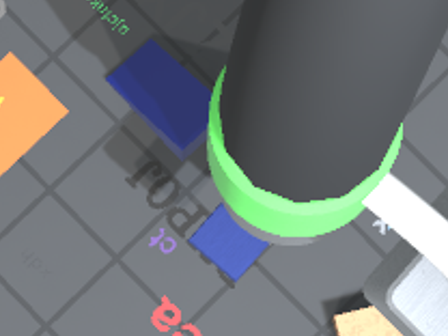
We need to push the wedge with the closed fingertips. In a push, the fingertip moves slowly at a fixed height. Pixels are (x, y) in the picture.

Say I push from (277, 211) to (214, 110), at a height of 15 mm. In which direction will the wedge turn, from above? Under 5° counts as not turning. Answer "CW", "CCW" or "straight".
CCW
